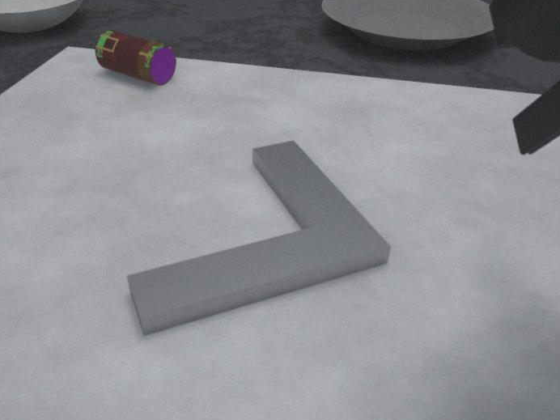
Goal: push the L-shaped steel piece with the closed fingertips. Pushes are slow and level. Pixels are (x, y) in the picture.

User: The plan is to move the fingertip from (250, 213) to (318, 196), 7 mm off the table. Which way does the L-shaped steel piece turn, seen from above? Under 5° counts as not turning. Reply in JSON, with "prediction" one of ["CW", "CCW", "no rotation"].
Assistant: {"prediction": "CW"}

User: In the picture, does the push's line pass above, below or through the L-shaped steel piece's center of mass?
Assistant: Above it

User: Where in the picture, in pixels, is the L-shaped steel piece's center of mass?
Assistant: (281, 231)

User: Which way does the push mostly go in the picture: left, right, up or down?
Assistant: right
